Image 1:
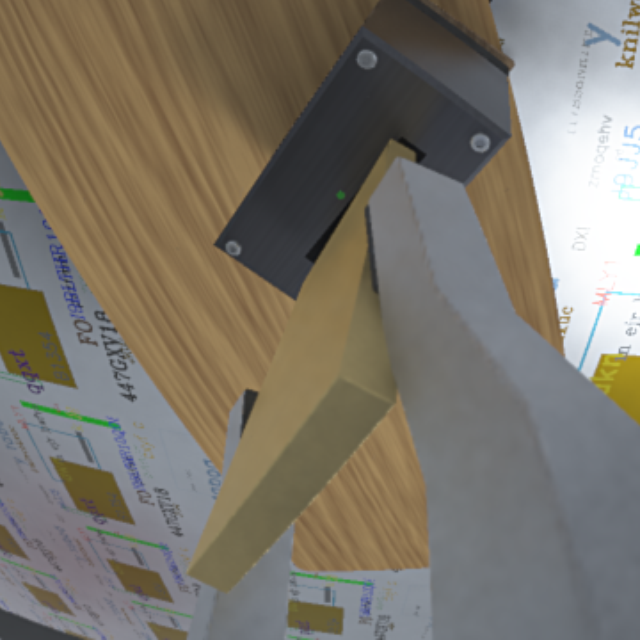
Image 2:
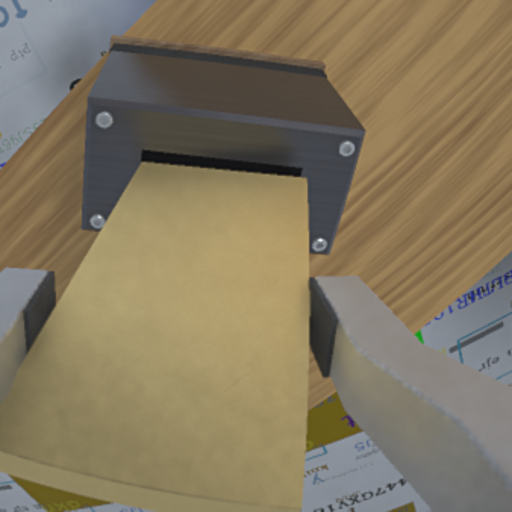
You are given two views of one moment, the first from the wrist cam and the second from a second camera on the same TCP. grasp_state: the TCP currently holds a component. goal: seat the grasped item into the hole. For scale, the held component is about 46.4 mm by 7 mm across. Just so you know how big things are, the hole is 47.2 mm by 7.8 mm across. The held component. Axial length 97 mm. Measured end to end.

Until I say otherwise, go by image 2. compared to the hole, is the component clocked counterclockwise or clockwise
counterclockwise
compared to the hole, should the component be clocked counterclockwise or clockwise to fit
clockwise
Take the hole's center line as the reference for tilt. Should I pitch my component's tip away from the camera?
No.
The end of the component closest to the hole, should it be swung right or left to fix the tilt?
It should be swung left.
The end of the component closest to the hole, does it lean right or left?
It leans right.
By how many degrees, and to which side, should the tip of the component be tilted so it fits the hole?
10° to the left
